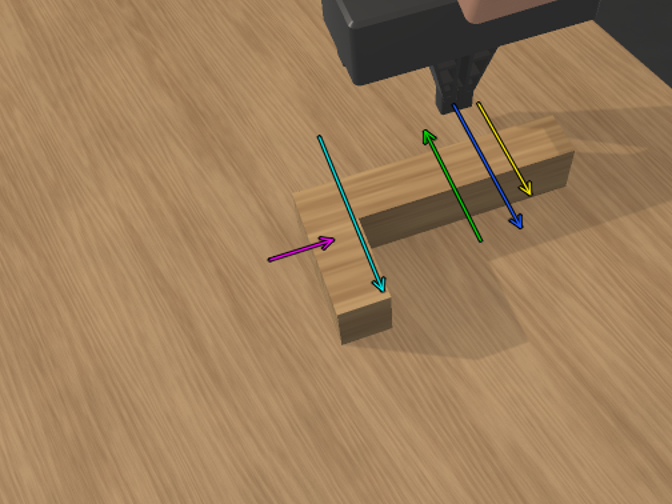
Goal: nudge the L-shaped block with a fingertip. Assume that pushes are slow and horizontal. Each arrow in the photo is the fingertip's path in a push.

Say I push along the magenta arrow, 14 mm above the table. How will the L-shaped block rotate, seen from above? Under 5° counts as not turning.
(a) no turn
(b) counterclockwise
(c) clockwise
a
